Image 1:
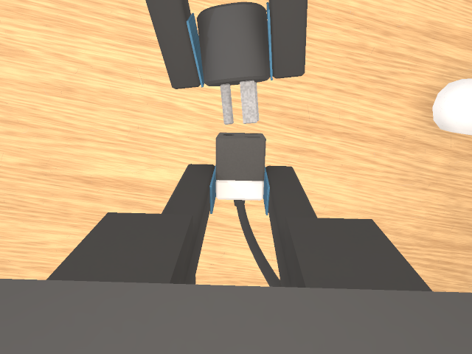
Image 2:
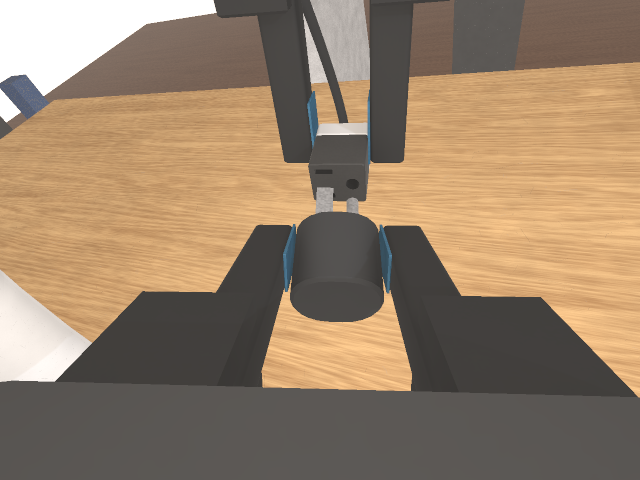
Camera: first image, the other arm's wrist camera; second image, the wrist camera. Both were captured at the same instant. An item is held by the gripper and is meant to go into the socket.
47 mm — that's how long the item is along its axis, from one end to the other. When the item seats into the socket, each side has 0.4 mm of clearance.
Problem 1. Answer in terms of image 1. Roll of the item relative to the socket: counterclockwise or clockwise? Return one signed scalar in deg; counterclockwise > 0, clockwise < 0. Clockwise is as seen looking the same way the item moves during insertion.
-8

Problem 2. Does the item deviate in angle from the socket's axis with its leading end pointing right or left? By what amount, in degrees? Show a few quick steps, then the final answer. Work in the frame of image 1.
Leading end at [240, 123]
30 mm back along its center line: [235, 55]
If it were straight, that would be at [242, 55]
The difference has a component of 7.3 px left
At about 2.22 px/mm, that's 7.3 / 2.22 = 3.3 mm
Its back end leans asin(3.3 / 30) = 6° that way, so its leading end points right
Answer: Right, 6°

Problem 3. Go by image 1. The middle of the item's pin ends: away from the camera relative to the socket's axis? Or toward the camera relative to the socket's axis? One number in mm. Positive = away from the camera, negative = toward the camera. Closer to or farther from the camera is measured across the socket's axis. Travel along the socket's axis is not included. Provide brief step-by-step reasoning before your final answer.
Image 1: leading end at [240, 123], socket at [240, 135]
Image 2: leading end at [337, 200], socket at [337, 184]
Let g be the gap along the axis, d the offset away from image 1's camera, and s the offset to the right in image 1
s ≈ -0.1 mm
In image 1 it looks 5.7 mm out along the axis: 0.99 g + 0.12 d = 5.7
In image 2 it looks 6.5 mm out along the axis: 0.67 g + 0.73 d + 0.16 s = 6.5
Solving: g = 5.3 mm, d = 4.1 mm
Answer: 4.1

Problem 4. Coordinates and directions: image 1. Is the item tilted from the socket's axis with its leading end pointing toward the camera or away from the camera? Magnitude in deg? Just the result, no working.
Toward, 1°

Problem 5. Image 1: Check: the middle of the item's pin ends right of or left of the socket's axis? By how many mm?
Left, 0.1 mm
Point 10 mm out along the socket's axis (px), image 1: [241, 113]
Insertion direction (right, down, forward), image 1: [-0.02, 0.96, 0.27]
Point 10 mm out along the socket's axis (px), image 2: [334, 201]
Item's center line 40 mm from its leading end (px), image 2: [336, 284]
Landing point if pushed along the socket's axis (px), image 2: [339, 191]
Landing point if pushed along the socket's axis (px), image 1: [240, 134]

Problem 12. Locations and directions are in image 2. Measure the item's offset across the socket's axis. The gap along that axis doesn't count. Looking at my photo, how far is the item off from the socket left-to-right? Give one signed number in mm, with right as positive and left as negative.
+1.0 mm

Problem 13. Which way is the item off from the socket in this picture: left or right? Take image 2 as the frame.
right
